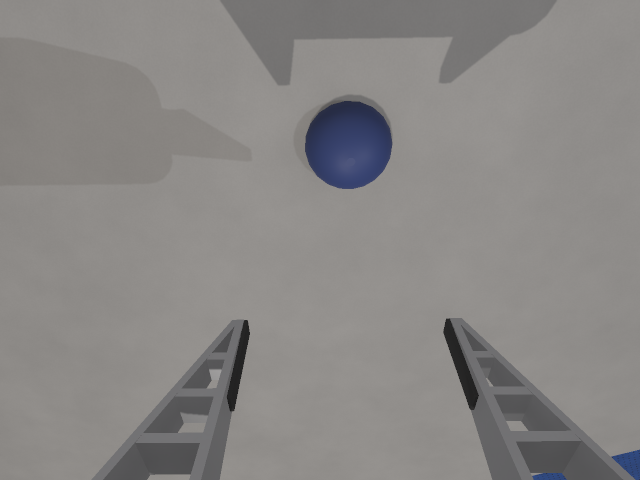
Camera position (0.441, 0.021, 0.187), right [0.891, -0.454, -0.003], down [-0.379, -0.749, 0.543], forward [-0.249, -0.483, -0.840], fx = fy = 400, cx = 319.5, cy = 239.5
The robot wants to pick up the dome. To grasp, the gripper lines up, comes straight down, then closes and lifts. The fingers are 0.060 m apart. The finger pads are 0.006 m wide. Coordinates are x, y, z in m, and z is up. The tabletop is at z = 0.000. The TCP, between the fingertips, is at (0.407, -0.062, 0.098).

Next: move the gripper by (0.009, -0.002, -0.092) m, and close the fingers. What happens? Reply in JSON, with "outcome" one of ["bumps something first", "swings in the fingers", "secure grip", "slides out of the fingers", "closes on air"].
{"outcome": "slides out of the fingers"}

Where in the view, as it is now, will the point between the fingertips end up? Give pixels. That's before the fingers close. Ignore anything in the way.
(354, 188)

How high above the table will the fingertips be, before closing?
0.006 m

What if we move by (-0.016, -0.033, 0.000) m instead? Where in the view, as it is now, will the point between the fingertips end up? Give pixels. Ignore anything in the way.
(345, 400)

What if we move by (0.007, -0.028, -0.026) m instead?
(389, 317)

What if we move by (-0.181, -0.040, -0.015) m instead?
(49, 474)

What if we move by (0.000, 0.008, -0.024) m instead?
(332, 260)

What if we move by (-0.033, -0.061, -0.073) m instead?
(332, 320)

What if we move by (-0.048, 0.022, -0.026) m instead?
(197, 278)

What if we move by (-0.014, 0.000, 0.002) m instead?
(304, 346)

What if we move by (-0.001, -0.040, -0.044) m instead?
(375, 312)
